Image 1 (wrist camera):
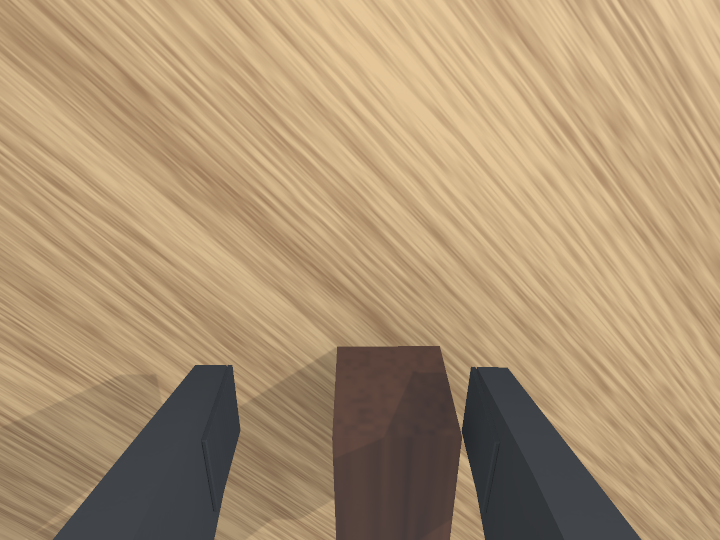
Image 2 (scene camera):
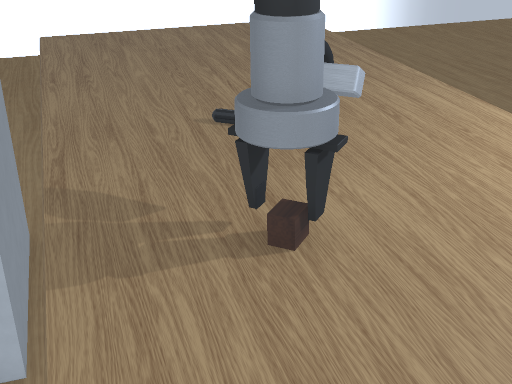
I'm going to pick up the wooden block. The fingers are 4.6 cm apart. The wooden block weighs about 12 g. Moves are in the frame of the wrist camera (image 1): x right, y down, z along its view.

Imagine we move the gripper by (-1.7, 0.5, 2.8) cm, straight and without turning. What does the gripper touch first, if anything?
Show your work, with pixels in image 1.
Path of the gripper's tip: (351, 399) to (287, 392)
Height above the table: 1.7 cm to -0.5 cm
After 0.6 cm, a finger hits the wooden block at (455, 483).
Answer: The wooden block
